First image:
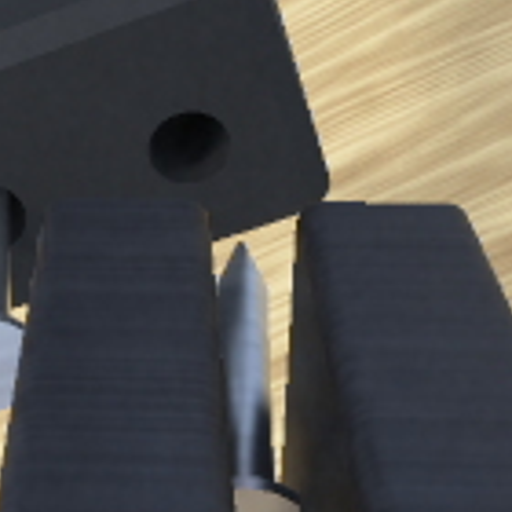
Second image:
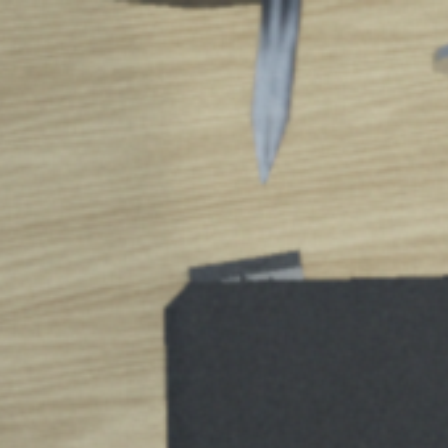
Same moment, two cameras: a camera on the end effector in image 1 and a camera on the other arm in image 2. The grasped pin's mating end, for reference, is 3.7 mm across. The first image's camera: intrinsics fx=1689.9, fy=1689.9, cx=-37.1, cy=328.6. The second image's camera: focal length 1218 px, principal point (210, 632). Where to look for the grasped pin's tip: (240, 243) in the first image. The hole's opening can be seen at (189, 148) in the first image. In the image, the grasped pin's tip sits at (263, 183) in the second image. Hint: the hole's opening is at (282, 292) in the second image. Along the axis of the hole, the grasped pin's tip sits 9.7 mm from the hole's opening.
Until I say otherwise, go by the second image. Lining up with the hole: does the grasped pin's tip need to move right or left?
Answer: right
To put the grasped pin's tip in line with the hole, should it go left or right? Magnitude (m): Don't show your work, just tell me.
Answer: right, 0.0017 m
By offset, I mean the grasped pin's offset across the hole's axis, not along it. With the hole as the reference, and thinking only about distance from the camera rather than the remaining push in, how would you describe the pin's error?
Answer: Further from the camera than the target
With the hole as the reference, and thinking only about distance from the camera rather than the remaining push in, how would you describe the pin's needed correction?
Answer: Closer to the camera
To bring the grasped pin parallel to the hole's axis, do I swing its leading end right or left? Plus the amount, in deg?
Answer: right, 6.8 degrees
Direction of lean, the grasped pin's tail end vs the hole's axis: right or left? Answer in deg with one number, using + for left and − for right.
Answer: -6.8
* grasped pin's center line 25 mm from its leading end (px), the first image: (244, 492)
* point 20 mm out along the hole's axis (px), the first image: (216, 300)
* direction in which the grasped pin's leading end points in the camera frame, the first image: [0.11, -0.65, 0.76]
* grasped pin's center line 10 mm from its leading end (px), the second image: (275, 64)
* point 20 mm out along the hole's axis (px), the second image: (281, 48)
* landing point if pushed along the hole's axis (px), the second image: (264, 295)
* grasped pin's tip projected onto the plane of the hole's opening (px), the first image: (225, 173)
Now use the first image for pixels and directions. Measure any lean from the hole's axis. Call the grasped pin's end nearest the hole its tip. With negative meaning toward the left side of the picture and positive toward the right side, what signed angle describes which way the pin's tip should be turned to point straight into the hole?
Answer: -6.4°
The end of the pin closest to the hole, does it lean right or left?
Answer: It leans right.
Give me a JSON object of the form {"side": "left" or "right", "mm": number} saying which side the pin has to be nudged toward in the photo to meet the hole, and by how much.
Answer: {"side": "left", "mm": 2.3}
